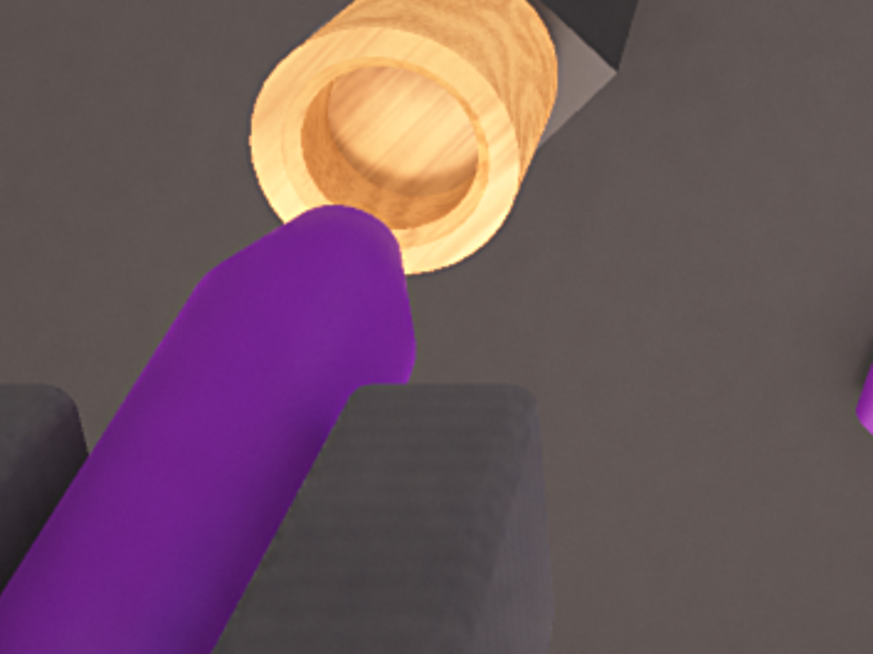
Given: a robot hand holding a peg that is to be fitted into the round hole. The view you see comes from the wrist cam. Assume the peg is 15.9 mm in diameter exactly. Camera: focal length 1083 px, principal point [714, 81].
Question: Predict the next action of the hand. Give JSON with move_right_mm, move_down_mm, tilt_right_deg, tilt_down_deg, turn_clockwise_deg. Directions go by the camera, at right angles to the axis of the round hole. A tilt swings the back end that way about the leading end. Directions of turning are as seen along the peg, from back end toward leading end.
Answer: {"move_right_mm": -3.1, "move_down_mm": 1.1, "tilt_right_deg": -1, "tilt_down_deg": -10, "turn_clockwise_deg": 0}

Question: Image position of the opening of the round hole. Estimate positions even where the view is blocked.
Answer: [385, 155]

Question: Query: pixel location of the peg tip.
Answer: [343, 251]

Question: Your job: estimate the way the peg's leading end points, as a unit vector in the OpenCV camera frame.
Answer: [0.00, -0.50, 0.87]

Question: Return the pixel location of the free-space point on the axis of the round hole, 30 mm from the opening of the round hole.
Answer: [259, 325]

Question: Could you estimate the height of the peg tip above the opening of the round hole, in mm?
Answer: 21.2 mm

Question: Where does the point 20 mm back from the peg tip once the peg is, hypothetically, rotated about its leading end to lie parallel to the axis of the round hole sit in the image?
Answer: [233, 410]

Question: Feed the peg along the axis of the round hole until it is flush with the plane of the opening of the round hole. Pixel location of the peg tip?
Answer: [416, 145]
